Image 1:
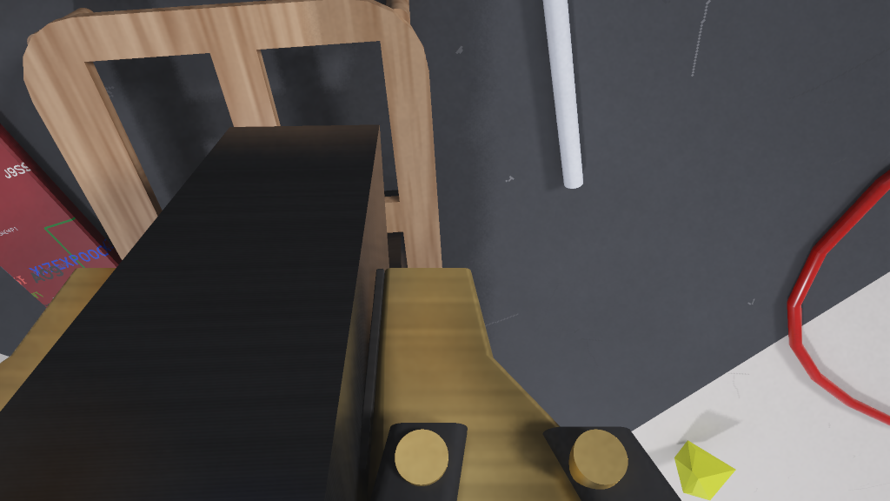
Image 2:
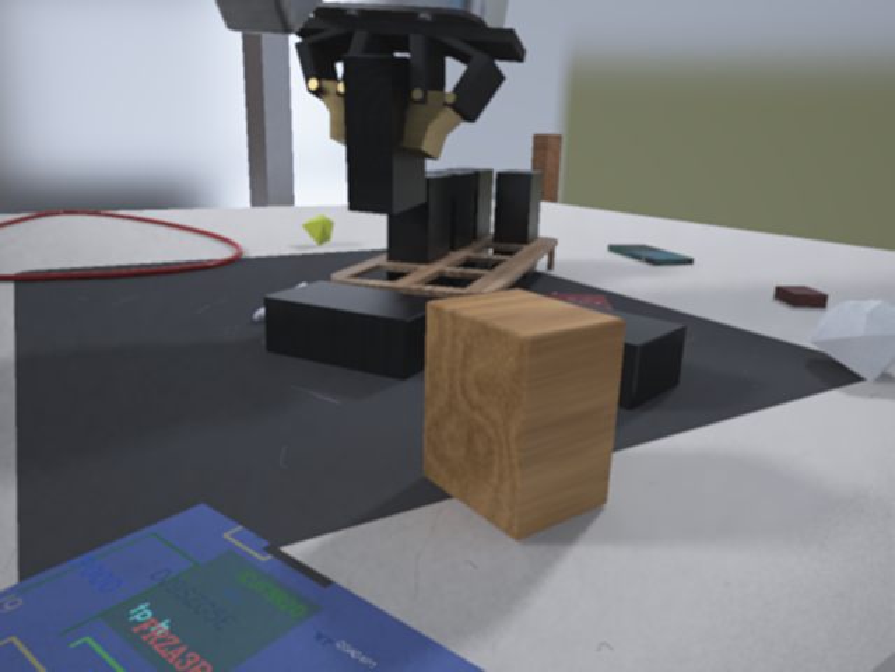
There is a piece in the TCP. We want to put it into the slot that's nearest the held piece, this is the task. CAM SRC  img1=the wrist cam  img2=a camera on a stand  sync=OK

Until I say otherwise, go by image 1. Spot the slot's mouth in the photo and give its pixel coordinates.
(335, 133)
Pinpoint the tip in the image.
(321, 225)
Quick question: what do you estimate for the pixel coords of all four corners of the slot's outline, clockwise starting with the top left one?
(256, 49), (380, 40), (399, 201), (299, 209)
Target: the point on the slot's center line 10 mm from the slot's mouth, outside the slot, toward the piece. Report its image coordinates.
(331, 155)
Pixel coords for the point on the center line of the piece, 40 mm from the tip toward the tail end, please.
(269, 408)
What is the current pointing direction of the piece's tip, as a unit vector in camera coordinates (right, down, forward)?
[-0.05, -0.56, 0.83]
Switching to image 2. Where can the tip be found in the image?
(388, 207)
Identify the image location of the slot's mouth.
(385, 272)
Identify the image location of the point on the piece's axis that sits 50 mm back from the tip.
(386, 94)
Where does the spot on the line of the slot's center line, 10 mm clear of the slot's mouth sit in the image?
(385, 252)
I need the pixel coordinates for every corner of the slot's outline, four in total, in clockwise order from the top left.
(345, 277), (378, 264), (422, 268), (394, 282)
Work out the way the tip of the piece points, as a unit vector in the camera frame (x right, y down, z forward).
[-0.02, 0.93, 0.36]
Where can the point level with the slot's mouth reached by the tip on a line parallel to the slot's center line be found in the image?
(387, 271)
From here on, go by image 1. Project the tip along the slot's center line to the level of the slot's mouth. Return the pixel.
(336, 143)
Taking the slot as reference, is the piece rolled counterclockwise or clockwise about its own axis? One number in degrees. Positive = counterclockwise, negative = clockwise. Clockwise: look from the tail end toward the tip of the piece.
-3
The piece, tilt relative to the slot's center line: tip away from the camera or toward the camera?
away
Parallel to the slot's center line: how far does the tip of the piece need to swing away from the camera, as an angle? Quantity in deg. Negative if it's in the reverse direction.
-4
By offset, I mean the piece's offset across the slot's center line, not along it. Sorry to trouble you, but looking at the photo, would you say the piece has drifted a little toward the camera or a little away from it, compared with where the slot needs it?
away
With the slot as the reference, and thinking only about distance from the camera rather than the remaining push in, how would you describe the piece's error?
Further from the camera than the target
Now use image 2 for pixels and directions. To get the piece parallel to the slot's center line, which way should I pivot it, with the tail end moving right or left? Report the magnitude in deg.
right, 1°
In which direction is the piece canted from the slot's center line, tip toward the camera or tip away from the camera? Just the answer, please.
away
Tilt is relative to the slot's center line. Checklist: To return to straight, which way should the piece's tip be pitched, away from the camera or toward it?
The tip should be pitched 5° toward the camera.
